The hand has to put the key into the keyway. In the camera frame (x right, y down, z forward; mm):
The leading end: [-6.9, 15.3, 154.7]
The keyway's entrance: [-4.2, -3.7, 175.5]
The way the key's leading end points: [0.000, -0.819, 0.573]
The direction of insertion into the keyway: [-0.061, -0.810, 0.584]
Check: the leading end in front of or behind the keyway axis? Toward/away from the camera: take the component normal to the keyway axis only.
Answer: in front
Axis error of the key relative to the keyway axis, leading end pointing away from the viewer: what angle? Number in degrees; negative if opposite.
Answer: -0.8
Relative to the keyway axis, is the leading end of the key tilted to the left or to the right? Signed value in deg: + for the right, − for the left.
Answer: 3.5
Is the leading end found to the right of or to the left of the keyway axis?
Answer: left
